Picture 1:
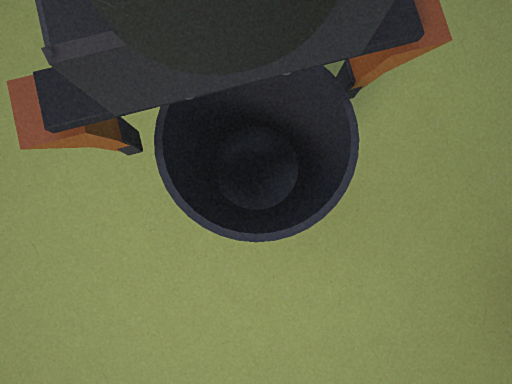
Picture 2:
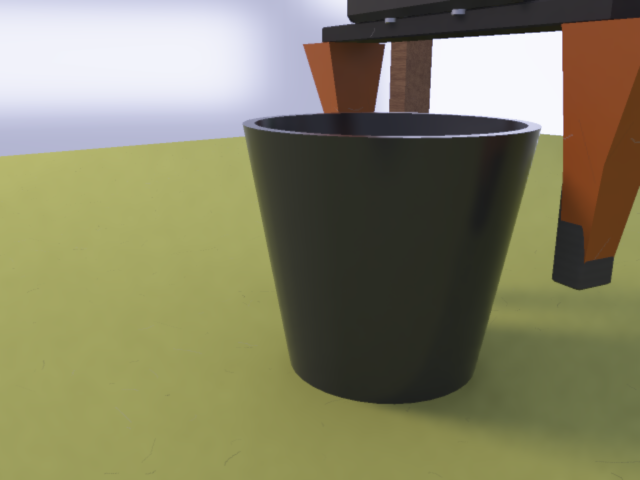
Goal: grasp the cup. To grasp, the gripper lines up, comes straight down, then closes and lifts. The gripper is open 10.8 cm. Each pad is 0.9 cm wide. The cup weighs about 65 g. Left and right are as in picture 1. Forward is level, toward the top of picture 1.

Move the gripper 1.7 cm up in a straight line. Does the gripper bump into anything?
No.
